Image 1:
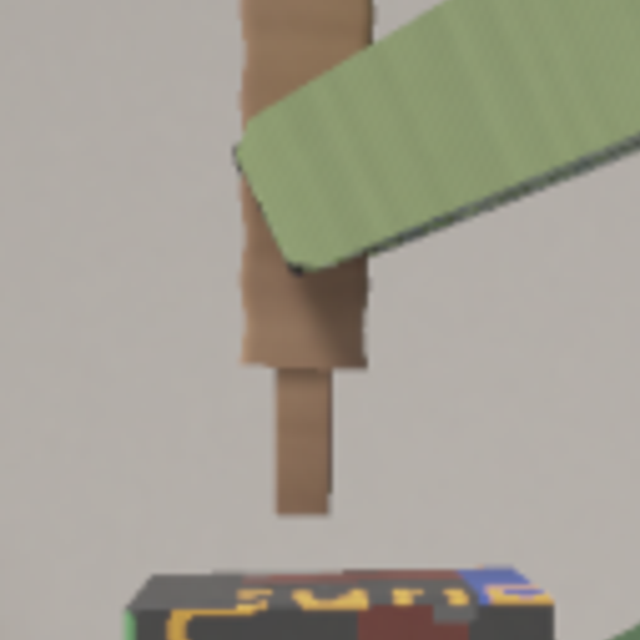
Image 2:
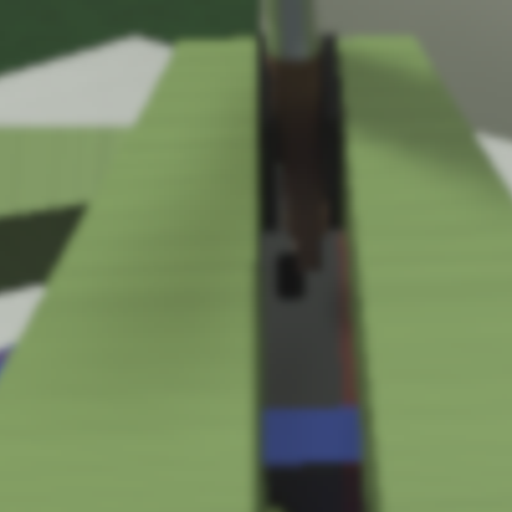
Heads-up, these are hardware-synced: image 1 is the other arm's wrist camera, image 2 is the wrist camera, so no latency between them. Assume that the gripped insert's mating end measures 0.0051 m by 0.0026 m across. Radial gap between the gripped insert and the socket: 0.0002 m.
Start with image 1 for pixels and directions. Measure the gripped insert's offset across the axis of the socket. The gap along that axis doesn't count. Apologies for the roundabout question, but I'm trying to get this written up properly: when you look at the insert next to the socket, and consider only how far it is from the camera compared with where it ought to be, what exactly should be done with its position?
Move it closer to the camera
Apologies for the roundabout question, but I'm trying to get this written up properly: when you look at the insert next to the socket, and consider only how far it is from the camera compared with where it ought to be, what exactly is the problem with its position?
It's too far from the camera
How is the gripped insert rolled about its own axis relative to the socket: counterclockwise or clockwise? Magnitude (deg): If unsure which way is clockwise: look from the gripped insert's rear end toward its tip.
counterclockwise, 1.3 deg
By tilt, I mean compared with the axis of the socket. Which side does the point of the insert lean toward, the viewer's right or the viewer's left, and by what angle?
The viewer's left, 2.9°
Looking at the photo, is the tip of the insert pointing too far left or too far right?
It's pointing too far left.
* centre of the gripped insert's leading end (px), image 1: [302, 515]
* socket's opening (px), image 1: [297, 587]
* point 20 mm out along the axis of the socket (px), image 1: [287, 356]
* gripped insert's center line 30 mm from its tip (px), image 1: [306, 159]
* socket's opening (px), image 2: [291, 276]
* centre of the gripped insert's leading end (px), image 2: [309, 251]
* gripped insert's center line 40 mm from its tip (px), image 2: [293, 26]
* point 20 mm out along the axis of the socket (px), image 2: [286, 172]
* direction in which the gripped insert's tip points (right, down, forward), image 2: [-0.07, 0.46, 0.88]
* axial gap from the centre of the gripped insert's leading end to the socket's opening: 6.3 mm
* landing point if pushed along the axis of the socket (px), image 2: [310, 281]
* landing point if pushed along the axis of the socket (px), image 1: [305, 585]
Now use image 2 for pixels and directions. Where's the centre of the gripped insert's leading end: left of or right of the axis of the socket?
right
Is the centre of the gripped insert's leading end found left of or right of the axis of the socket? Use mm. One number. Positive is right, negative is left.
2.0
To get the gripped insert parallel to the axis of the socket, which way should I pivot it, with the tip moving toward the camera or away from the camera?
toward
